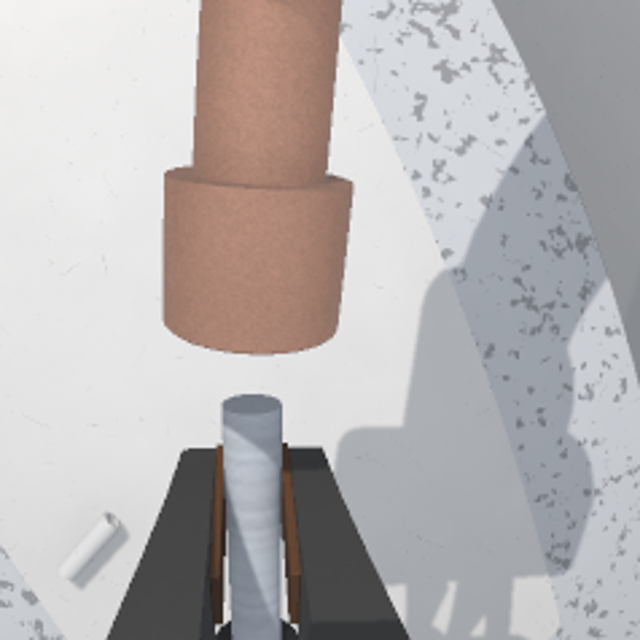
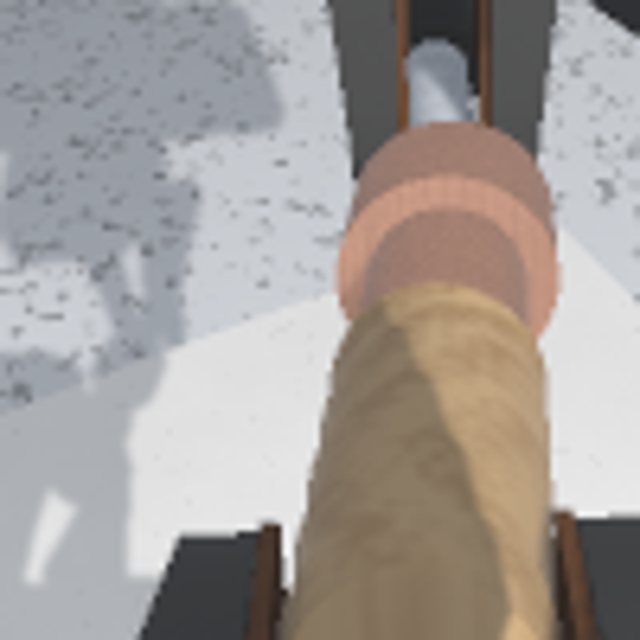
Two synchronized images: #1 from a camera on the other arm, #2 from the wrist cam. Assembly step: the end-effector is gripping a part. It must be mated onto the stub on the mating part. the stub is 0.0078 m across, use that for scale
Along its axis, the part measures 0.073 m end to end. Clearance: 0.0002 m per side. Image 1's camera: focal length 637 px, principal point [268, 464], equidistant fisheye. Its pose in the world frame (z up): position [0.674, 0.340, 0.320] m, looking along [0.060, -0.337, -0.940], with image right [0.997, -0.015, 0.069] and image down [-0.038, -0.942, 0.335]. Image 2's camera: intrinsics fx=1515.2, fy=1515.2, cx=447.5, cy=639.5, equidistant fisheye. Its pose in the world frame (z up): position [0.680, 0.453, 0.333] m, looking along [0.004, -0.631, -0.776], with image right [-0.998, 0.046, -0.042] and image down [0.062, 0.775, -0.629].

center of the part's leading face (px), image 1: [250, 320]
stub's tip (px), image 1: [251, 403]
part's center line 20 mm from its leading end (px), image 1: [261, 141]
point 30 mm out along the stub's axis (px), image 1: [247, 163]
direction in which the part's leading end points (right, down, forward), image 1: [-0.07, 0.83, 0.55]
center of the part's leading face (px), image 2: [452, 214]
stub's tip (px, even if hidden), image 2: [448, 213]
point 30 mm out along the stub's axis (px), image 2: [462, 375]
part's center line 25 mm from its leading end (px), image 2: [444, 322]
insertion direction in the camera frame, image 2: [-0.04, -0.71, 0.70]
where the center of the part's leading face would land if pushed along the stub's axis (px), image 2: [447, 157]
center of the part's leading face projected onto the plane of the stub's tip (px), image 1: [252, 423]
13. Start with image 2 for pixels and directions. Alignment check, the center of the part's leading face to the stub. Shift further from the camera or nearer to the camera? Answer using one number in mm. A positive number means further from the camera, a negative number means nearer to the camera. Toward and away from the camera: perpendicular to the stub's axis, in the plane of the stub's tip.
6.7
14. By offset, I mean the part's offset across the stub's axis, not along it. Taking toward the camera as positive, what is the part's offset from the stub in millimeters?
6.7 mm
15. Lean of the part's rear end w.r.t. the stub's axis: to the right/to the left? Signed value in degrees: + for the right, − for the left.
-3
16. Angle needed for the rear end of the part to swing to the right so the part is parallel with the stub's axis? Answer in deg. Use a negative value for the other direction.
3
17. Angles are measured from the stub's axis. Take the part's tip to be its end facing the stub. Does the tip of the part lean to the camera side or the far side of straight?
It leans to the far side, by 9°.
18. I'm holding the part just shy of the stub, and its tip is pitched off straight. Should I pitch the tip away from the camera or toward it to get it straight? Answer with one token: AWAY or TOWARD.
TOWARD
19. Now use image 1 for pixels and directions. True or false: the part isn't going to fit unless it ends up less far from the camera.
False
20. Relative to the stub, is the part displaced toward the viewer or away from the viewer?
Toward the viewer
